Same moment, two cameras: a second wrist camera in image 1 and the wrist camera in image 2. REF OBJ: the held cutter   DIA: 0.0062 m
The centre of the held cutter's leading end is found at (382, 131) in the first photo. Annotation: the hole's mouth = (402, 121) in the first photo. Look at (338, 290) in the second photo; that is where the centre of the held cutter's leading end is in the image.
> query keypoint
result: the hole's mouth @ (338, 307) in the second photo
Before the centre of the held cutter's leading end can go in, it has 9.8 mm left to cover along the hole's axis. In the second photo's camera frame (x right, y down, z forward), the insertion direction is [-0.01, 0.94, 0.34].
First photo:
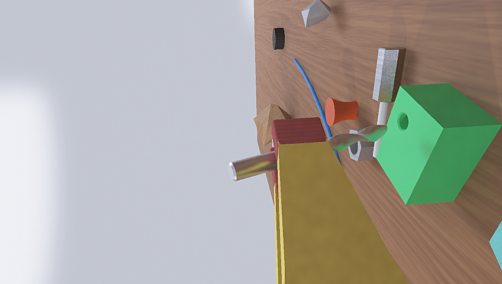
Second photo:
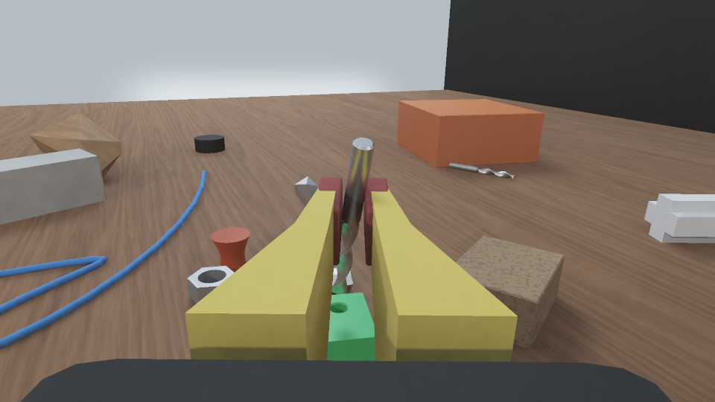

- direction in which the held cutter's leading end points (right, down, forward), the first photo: [0.91, -0.22, 0.34]
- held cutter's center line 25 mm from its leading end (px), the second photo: (346, 241)
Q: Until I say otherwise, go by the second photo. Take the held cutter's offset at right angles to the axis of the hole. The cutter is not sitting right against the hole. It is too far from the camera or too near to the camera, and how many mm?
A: Too near to the camera, by 4.5 mm.
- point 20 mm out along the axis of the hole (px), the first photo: (353, 124)
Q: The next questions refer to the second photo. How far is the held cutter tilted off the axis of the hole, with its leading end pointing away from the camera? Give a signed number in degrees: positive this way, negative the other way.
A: 19
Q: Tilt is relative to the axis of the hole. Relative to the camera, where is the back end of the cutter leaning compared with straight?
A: Toward the camera
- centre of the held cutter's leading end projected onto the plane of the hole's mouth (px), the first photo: (407, 129)
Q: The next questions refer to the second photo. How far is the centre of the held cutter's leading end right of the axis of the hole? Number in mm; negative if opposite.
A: -0.1
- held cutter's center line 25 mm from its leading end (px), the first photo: (329, 145)
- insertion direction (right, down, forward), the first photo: [1.00, -0.06, 0.04]
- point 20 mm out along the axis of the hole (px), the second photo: (338, 260)
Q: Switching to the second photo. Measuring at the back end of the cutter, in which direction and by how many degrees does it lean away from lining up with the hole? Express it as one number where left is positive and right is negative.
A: -6°
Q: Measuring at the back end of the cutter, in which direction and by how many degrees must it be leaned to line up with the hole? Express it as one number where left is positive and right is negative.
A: +6°
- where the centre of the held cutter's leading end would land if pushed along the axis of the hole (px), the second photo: (338, 314)
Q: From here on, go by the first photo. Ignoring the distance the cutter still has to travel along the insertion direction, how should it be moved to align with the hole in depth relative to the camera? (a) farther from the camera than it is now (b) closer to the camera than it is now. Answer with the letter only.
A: a
